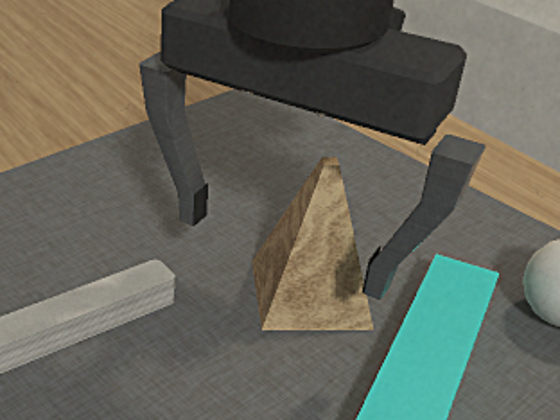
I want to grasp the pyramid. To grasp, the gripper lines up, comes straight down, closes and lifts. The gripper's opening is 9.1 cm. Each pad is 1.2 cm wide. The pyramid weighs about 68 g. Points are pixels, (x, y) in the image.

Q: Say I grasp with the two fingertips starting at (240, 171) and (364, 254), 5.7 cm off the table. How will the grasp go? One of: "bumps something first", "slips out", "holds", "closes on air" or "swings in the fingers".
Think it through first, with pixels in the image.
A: Way in: clear.
The fingers overlap it by 2.6 cm from their tips.
They meet a corner or a slope.
That's too steep for friction to hold.
Answer: slips out
